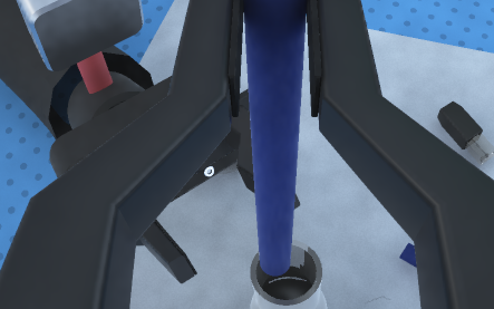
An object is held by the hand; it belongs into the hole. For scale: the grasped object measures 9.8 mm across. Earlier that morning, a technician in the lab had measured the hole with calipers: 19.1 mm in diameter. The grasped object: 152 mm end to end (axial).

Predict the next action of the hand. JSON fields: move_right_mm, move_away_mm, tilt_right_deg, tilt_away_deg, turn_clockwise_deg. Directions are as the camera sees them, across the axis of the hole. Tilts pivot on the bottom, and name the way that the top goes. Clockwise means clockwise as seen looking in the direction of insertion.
{"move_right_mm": 3.2, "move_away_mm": -3.5, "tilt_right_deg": -2, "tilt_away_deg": -2, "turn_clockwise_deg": 0}
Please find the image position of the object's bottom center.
x=275, y=262
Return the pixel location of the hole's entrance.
x=286, y=271
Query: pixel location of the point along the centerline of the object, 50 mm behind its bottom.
x=275, y=197
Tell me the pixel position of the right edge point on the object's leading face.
x=290, y=260
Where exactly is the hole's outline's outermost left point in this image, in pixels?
x=256, y=273
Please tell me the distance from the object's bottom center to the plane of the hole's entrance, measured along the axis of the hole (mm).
0.4 mm
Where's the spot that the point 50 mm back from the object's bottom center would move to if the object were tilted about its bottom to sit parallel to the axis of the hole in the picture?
x=268, y=202
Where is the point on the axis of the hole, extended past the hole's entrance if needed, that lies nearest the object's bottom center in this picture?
x=286, y=271
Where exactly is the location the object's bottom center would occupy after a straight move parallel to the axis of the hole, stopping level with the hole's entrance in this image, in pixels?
x=275, y=262
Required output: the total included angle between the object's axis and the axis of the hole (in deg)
3°
